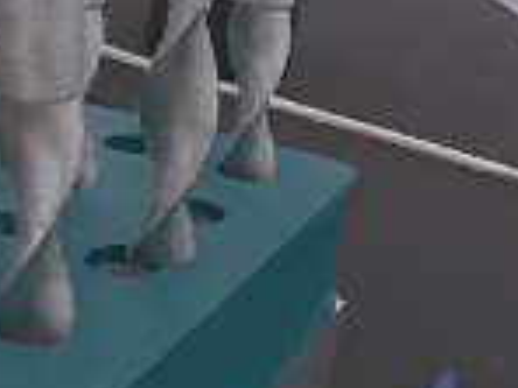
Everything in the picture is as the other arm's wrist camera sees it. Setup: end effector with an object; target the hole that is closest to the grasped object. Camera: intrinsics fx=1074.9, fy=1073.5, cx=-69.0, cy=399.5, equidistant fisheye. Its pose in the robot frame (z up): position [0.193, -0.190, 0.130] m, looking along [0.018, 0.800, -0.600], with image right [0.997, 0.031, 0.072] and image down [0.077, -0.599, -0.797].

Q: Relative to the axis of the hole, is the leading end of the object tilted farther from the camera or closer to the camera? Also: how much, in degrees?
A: 7 degrees farther
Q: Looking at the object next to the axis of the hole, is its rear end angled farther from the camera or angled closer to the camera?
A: closer
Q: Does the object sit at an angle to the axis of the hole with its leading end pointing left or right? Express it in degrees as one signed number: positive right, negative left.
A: -2
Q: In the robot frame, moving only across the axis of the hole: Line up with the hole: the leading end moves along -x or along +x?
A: -x
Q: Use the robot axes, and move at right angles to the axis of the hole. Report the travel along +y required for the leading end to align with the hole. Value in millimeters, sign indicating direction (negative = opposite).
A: -0.6
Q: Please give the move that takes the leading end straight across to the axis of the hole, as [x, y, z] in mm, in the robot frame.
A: [-5.3, -0.6, -0.5]
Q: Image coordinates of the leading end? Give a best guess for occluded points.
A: [160, 256]
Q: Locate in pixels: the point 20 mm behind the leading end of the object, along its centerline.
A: [176, 124]
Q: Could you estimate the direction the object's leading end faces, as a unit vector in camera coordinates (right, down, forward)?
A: [0.01, 0.76, 0.64]
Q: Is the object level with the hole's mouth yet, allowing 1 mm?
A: yes
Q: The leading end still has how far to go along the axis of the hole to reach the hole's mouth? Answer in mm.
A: 0.5 mm
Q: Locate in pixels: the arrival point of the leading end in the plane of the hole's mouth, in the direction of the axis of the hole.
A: [160, 259]
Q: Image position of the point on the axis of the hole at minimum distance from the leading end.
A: [122, 257]
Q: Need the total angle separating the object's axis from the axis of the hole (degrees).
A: 8
